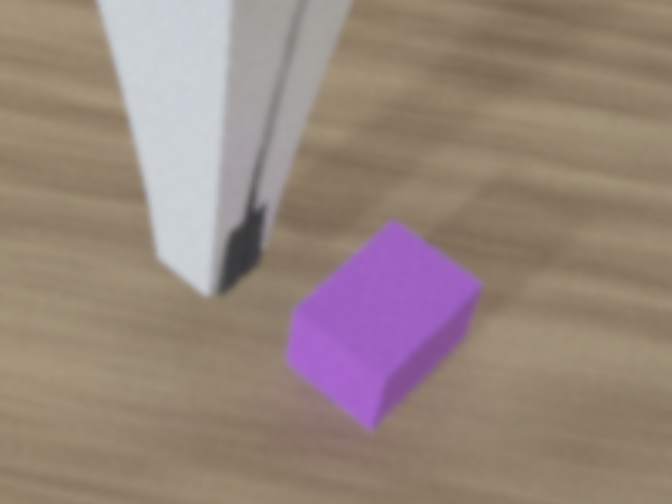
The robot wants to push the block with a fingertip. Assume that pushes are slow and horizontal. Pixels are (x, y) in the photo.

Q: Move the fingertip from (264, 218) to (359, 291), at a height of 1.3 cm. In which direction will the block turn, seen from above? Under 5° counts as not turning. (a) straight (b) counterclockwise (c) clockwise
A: a
